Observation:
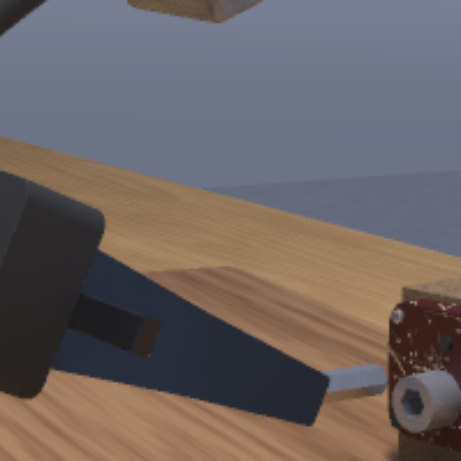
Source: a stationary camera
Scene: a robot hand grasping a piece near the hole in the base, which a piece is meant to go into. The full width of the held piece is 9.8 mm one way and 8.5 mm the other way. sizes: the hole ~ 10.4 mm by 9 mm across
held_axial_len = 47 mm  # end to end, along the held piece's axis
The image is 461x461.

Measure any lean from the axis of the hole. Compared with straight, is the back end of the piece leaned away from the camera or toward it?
Away from the camera
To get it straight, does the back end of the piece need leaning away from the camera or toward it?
Toward the camera
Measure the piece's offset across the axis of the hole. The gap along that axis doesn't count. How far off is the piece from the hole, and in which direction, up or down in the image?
9.7 mm up
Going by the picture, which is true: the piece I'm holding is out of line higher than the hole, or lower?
higher
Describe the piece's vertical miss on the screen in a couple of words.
Too far up
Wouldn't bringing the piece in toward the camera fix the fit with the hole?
Yes
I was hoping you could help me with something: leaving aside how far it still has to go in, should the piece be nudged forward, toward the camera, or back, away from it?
forward
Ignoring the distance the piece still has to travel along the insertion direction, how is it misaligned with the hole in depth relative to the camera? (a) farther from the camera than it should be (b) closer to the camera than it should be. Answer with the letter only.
a
